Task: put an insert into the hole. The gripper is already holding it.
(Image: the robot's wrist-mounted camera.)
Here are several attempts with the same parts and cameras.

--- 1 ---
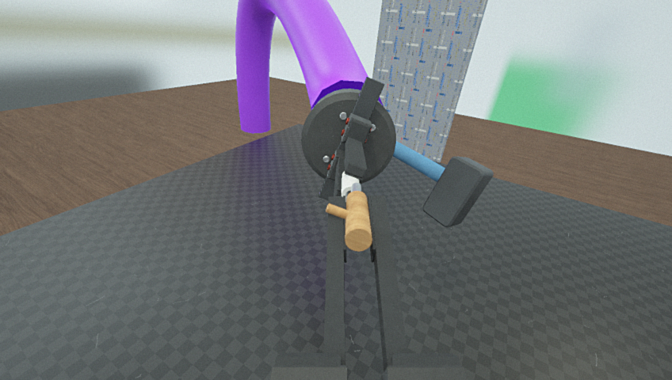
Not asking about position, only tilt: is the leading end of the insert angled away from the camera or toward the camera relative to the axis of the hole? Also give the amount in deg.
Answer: 1 degree away
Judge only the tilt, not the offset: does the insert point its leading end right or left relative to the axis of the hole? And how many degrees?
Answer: 1 degree right

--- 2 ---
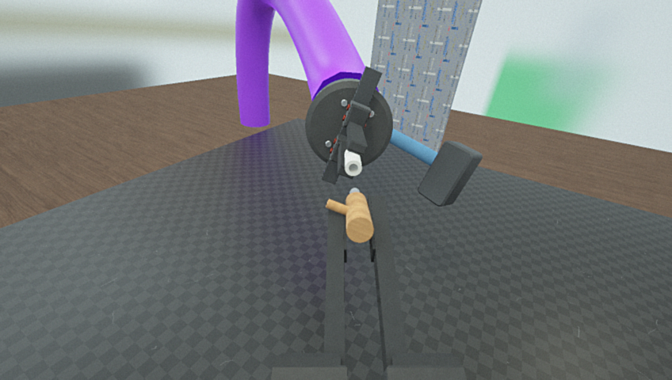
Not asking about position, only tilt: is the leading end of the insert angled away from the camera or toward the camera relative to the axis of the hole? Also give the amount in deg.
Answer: 10 degrees away

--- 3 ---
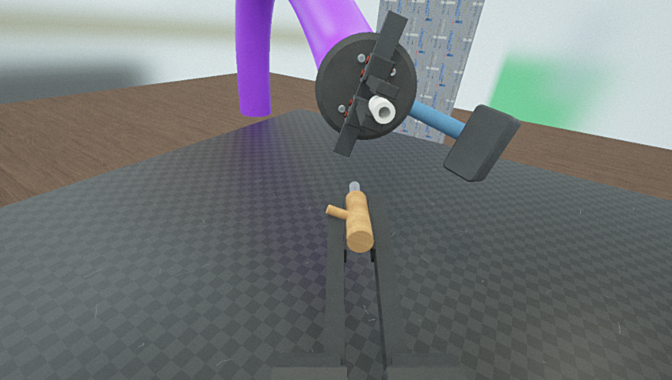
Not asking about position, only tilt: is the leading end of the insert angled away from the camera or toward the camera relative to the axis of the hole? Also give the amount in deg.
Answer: 0 degrees
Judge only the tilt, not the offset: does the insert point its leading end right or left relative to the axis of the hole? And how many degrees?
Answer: 0 degrees
